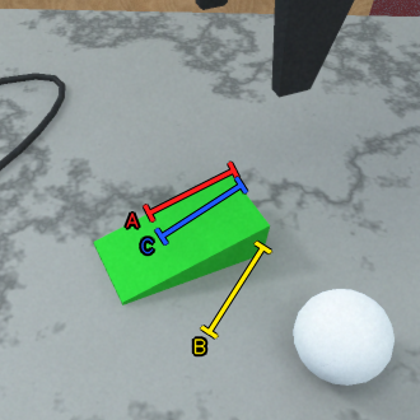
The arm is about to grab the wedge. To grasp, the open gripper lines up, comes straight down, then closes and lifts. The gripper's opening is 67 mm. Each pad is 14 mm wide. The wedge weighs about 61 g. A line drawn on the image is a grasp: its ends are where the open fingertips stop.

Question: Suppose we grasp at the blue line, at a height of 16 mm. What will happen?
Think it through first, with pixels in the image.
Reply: Open fingertips: (161, 236) and (241, 185)
Way in: clear.
The fingers overlap it by 11 mm from their tips.
They meet a corner or a slope.
That's too steep for friction to hold.
Answer: It slips out of the fingers as they lift.
